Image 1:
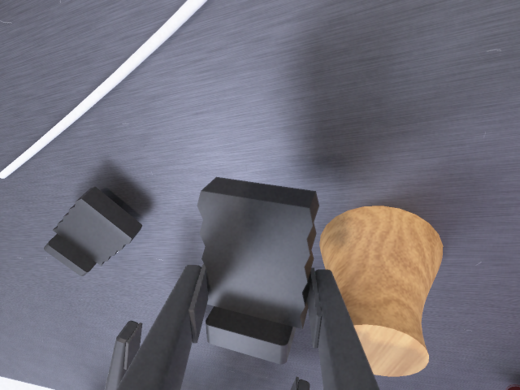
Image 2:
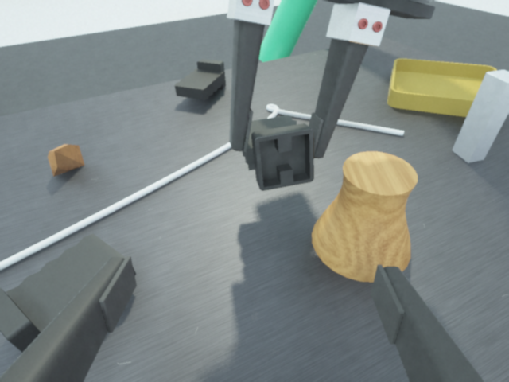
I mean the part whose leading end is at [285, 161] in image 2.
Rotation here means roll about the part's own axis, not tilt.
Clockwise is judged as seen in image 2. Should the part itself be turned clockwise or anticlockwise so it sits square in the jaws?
clockwise

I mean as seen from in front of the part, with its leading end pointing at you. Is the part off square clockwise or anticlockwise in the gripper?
anticlockwise

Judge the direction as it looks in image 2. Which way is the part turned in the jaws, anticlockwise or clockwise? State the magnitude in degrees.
16° anticlockwise

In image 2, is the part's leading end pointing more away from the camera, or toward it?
toward

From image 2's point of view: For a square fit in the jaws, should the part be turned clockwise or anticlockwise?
clockwise
